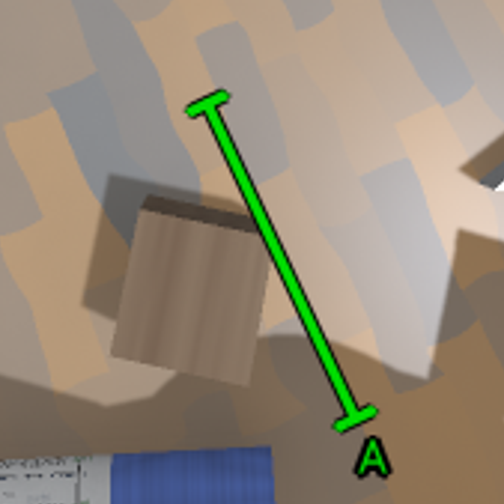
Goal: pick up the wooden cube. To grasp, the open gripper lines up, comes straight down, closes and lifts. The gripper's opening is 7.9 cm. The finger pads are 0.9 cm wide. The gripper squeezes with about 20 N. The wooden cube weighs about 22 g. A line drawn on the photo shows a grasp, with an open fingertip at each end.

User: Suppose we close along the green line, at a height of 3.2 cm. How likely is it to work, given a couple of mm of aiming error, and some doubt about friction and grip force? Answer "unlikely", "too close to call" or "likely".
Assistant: unlikely
